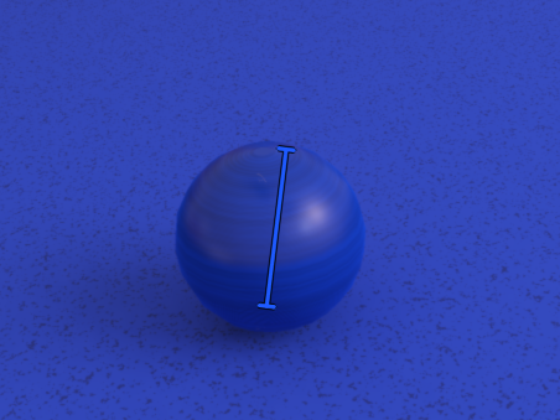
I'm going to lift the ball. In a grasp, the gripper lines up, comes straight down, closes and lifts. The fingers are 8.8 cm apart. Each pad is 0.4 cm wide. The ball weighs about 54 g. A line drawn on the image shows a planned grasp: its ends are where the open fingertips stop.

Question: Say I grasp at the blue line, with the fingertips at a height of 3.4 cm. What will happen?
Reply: It's held firmly, and lifts cleanly.
